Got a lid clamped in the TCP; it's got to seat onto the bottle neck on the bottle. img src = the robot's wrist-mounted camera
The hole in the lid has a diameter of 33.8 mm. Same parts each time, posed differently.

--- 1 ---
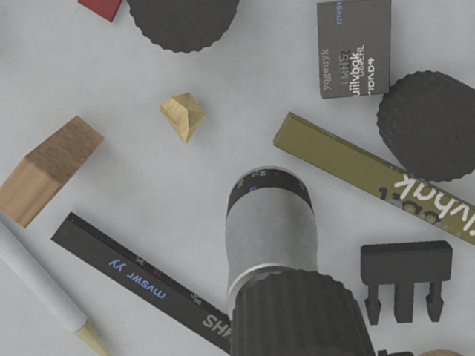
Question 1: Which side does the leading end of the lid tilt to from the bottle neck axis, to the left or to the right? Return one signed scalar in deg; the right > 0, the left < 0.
-2

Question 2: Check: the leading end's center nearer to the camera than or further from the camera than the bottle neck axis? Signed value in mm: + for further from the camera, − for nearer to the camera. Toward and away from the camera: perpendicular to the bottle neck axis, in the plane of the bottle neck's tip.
-3
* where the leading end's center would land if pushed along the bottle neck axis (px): x=292, y=298
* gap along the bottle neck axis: 13 mm

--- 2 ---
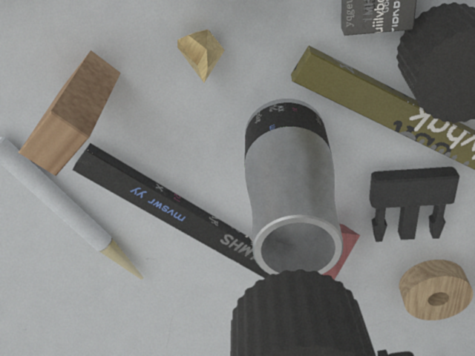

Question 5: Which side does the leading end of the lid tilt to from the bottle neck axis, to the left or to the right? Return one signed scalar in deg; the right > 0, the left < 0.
-3

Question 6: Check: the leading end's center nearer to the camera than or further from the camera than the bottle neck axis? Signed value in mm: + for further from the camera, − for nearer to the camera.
-2
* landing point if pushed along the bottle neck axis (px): x=288, y=246
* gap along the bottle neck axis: 33 mm

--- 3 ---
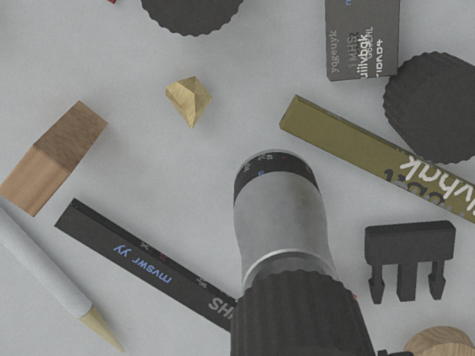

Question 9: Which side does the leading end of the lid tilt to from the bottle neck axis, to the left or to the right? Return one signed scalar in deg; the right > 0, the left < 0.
0

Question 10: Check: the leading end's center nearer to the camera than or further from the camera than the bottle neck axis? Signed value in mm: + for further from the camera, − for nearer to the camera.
0
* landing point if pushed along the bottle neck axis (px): x=290, y=291
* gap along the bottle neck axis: 15 mm

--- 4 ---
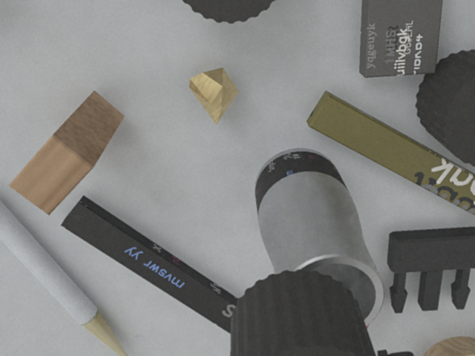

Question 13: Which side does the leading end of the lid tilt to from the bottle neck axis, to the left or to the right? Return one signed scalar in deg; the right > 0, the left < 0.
1

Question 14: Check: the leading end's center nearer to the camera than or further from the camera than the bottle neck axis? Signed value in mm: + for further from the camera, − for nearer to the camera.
2
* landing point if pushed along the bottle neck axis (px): x=294, y=314
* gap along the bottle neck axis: 4 mm
